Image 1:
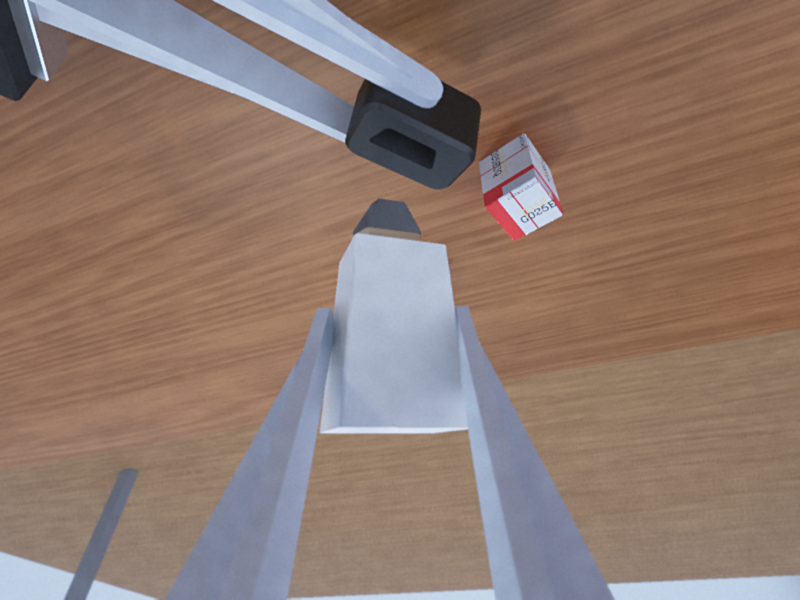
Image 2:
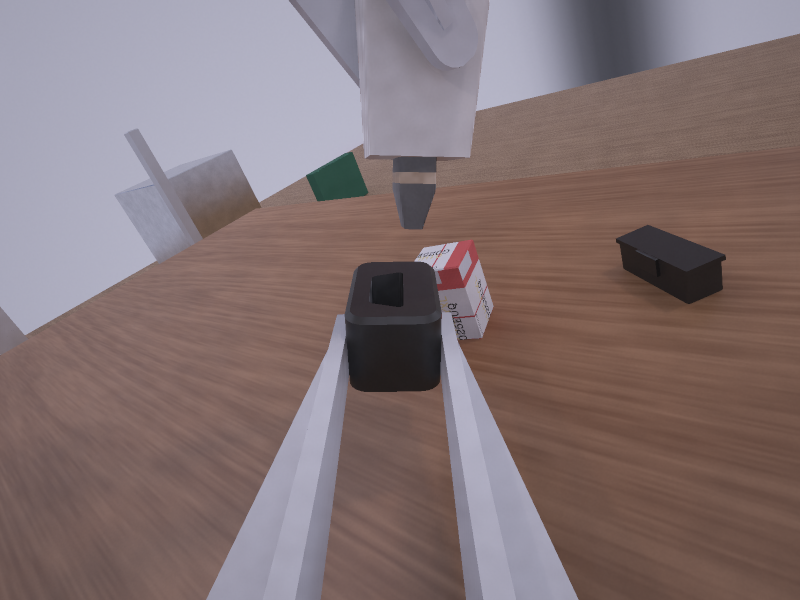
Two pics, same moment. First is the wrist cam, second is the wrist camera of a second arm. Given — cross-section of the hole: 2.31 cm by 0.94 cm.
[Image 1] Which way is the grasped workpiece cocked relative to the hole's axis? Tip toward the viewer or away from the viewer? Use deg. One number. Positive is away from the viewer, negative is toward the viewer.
-6
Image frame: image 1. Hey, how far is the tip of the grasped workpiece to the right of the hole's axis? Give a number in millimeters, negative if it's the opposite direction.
-1.5
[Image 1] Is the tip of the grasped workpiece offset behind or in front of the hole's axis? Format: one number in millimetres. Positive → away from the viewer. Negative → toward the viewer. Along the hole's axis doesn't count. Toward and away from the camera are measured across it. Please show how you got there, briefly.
Image 1: tip at (390, 203), hole at (406, 147)
Image 2: tip at (411, 227), hole at (386, 288)
Let g be the gap along the axis, d the offset away from image 1's camera, and s the offset to the right in image 1
s ≈ -1.5 mm
In image 1 it looks 17.7 mm out along the axis: 0.75 g + 0.67 d = 17.7
In image 2 it looks 7.0 mm across the axis (right is positive): 0.96 d - 0.27 s = 7.0
Solving: g = 17.5 mm, d = 6.9 mm
Answer: 6.9
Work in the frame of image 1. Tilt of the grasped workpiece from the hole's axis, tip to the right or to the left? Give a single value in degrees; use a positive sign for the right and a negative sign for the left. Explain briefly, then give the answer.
Tip at (390, 203)
50 mm back along its center line: (391, 358)
If it were straight, that would be at (359, 350)
The difference has a component of 32.8 px to the right
At about 3.54 px/mm, that's 32.8 / 3.54 = 9.3 mm
Its back end leans asin(9.3 / 50) = 11° that way, so its tip points to the left
Answer: -11
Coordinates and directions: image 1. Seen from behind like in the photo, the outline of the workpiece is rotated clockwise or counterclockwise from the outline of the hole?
counterclockwise
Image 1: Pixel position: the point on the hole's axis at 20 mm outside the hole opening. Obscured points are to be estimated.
(396, 198)
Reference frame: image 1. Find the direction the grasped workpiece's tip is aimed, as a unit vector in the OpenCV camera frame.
[-0.01, -0.95, 0.31]
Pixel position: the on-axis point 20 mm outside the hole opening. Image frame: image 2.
(384, 219)
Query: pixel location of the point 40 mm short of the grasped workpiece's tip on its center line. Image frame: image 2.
(414, 64)
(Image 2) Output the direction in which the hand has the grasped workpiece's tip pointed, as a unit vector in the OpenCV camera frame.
[-0.02, 0.97, 0.25]
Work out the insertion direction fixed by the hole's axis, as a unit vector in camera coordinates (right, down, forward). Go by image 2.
[0.02, 0.90, 0.44]
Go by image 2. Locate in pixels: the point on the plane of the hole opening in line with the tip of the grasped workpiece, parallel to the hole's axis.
(411, 287)
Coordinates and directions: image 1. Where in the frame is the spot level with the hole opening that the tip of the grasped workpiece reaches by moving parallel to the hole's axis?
(399, 160)
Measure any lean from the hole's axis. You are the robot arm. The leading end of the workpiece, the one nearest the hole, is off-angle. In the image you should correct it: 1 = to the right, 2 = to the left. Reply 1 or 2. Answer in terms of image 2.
1
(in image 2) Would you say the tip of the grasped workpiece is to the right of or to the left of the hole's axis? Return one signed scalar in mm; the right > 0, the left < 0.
7.0
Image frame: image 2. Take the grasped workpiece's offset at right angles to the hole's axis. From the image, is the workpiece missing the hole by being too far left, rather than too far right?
No
